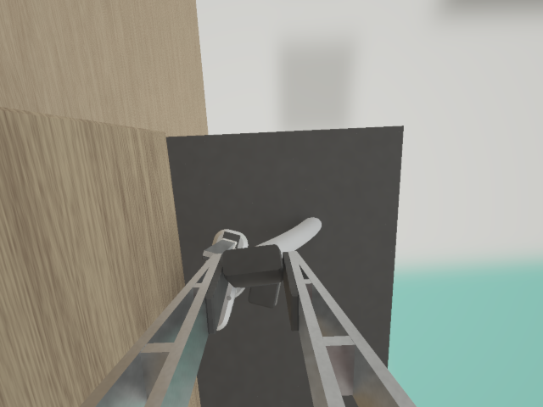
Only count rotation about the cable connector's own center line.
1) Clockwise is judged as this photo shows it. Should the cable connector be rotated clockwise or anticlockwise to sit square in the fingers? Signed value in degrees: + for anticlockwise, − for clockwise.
-4
